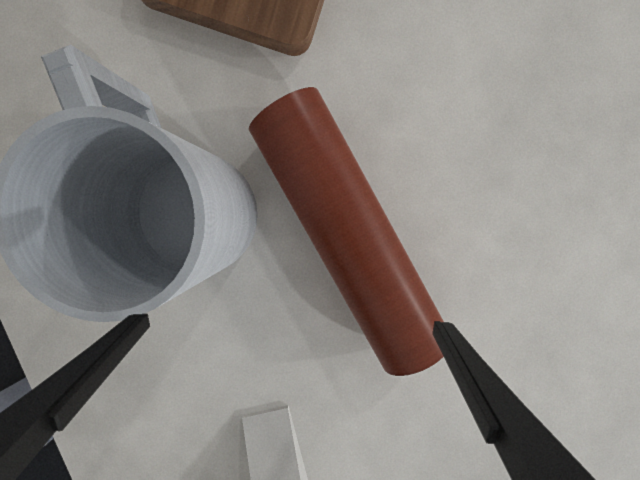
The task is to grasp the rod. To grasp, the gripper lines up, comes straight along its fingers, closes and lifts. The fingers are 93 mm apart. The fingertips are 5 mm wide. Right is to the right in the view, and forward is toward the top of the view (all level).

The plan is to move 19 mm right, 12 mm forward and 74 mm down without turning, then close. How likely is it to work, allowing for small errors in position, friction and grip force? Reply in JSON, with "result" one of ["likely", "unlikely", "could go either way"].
{"result": "could go either way"}

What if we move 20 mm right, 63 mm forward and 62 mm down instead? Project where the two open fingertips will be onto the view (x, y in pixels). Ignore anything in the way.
(248, 155) and (435, 159)

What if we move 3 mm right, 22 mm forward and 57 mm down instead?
(212, 239) and (401, 243)

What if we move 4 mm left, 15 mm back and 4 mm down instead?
(144, 357) and (415, 365)

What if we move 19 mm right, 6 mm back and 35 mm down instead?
(235, 307) and (450, 312)
